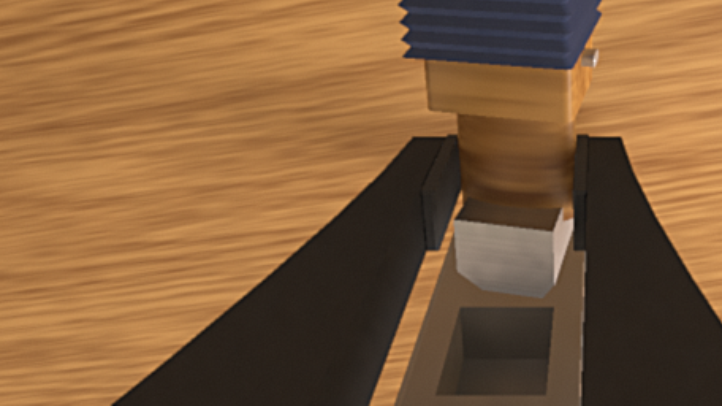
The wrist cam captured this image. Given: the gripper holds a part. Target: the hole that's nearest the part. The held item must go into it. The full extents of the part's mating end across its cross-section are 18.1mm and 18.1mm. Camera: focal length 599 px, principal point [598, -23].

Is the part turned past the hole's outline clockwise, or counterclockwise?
clockwise
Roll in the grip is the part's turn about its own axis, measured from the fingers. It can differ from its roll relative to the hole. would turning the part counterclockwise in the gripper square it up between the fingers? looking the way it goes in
yes
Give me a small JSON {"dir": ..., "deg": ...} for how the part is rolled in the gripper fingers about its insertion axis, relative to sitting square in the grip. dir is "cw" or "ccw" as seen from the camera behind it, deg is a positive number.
{"dir": "cw", "deg": 10}
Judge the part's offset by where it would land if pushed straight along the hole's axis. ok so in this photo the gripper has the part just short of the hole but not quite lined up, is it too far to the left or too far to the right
too far to the right
